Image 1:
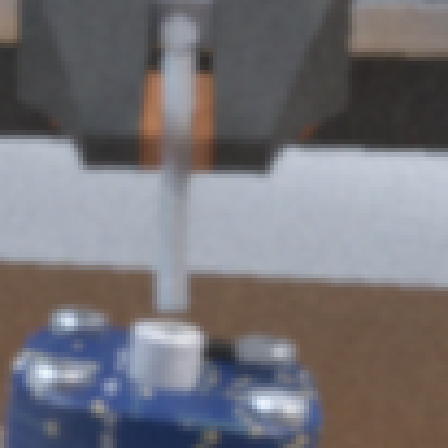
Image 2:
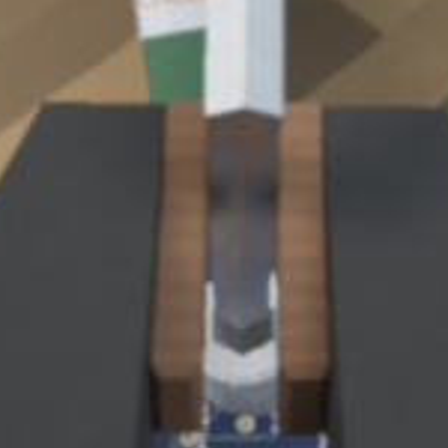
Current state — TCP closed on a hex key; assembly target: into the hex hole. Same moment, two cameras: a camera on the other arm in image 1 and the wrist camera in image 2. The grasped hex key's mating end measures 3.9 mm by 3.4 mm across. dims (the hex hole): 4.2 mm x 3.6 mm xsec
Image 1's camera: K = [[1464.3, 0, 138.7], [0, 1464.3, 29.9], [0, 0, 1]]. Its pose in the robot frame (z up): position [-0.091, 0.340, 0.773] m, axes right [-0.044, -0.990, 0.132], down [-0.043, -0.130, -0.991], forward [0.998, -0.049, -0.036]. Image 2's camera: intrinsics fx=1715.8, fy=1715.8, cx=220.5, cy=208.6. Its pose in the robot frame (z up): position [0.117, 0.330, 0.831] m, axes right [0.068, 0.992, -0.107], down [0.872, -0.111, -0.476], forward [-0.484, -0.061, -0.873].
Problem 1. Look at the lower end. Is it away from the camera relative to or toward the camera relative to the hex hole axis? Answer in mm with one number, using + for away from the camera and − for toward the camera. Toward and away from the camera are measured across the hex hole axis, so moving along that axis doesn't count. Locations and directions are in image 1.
-1
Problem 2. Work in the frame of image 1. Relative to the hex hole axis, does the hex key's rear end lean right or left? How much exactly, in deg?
Left, 5.9 degrees
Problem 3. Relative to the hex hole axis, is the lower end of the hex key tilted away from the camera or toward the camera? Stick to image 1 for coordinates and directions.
Toward
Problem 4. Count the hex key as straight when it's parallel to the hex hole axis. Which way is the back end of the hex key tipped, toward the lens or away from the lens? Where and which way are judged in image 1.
Away from the lens
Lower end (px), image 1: (171, 310)
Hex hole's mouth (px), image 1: (169, 329)
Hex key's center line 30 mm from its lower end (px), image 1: (179, 42)
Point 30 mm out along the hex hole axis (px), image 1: (204, 64)
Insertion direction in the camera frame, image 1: [-0.13, 0.99, 0.04]
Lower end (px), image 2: (241, 300)
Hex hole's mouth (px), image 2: (243, 324)
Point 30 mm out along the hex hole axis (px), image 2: (182, 57)
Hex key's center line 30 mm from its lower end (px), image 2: (244, 86)
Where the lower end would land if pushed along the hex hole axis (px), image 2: (244, 316)
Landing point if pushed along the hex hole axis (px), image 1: (168, 330)
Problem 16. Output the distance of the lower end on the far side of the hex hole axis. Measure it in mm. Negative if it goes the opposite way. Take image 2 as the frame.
1
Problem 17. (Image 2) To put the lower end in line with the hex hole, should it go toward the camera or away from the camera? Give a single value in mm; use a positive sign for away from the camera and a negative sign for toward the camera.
-1
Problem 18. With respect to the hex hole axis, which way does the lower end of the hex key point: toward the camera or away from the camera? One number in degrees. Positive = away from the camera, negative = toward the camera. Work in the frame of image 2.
7.9
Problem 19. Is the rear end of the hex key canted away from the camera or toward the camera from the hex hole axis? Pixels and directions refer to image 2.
Toward
